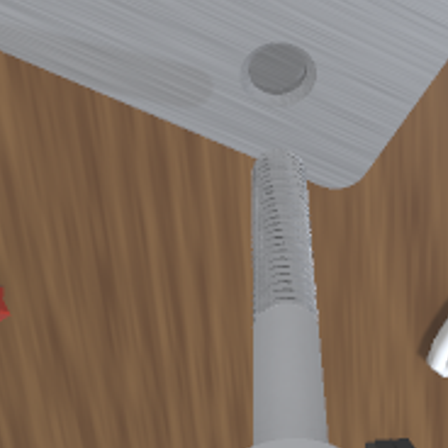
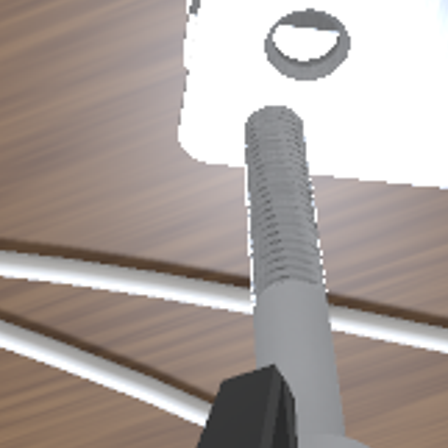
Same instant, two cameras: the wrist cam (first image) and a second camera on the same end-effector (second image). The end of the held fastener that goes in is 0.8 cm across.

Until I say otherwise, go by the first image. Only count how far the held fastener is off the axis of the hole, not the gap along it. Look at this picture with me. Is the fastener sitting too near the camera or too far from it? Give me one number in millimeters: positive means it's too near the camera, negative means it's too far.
-5.6 mm
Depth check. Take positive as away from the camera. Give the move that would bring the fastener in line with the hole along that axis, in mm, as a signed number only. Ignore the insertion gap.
-5.6
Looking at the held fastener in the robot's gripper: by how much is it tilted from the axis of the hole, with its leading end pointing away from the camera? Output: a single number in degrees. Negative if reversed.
1
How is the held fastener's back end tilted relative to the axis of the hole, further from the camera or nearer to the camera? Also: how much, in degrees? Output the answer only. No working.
1 degree nearer
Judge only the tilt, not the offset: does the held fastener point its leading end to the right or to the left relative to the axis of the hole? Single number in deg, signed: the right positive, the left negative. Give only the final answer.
1
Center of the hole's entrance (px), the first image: (278, 75)
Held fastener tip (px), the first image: (278, 169)
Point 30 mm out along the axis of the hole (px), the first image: (290, 203)
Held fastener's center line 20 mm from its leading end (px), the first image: (283, 269)
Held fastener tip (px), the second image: (273, 128)
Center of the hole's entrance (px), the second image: (307, 45)
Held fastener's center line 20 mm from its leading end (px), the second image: (284, 242)
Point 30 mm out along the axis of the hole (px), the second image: (326, 197)
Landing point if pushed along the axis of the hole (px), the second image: (268, 53)
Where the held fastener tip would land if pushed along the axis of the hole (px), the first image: (273, 104)
